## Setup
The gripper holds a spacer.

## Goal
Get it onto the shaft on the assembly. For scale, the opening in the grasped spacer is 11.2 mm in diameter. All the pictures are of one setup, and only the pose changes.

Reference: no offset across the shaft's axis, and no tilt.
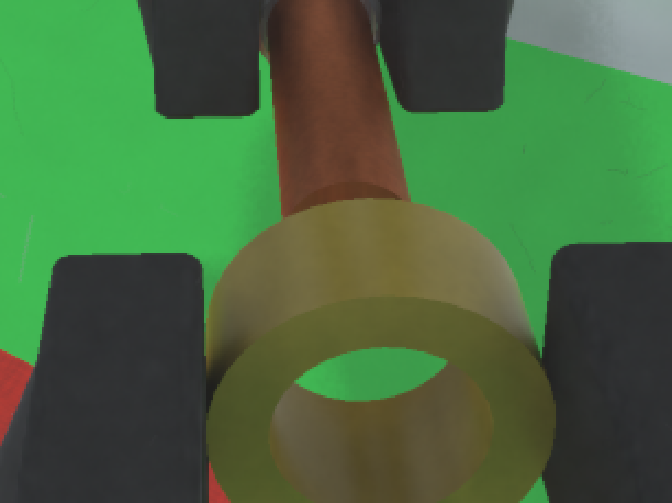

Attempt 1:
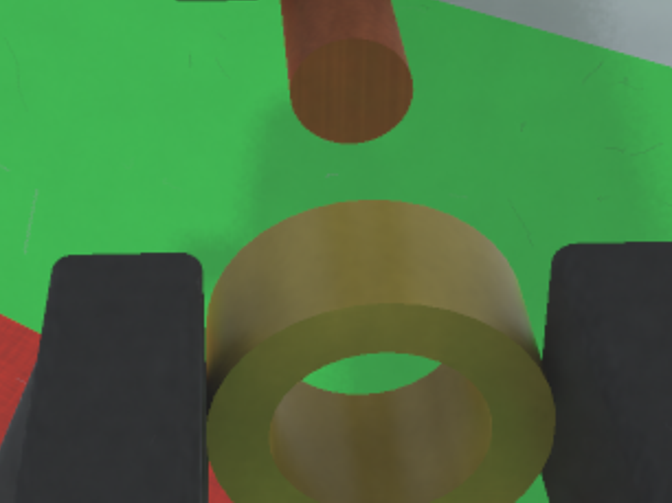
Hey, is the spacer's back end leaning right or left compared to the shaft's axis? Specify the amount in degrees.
0°

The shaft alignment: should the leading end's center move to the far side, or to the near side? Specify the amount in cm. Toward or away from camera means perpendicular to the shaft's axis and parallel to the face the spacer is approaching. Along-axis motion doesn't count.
Near side, 0.42 cm
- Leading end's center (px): [363, 320]
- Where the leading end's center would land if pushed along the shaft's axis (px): [337, 148]

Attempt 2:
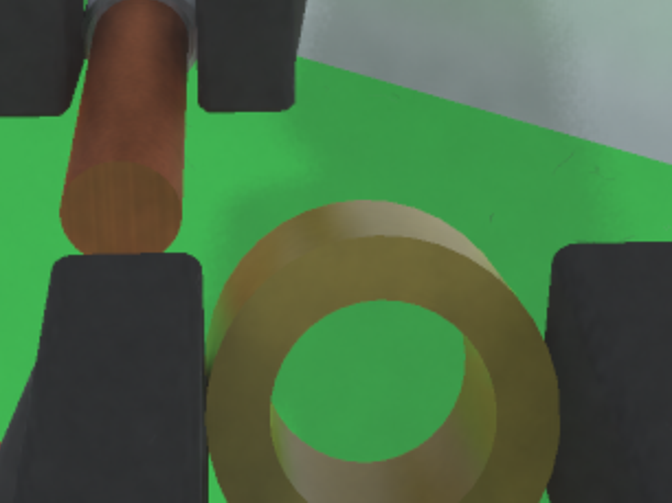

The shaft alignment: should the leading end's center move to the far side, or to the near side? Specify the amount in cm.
Far side, 0.06 cm
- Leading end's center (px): [364, 359]
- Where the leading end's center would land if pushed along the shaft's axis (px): [338, 201]

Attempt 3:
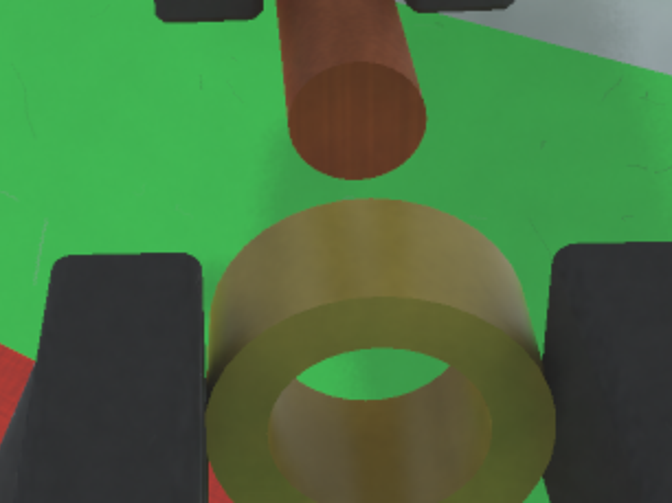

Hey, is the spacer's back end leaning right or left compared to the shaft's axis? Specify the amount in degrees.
Left, 2°

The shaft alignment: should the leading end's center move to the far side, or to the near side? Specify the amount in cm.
Near side, 0.80 cm
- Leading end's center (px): [366, 323]
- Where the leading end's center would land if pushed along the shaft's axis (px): [353, 237]

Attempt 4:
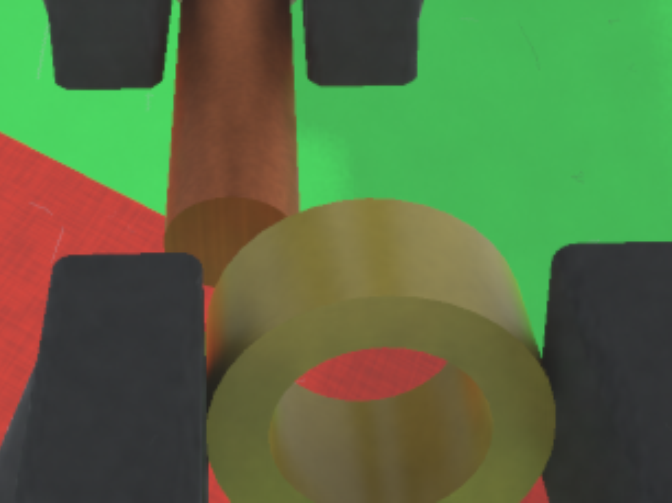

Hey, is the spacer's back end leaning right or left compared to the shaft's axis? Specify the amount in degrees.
Right, 2°

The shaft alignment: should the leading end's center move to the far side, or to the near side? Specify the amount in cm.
Near side, 0.04 cm
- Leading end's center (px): [363, 324]
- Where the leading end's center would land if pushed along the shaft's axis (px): [357, 246]
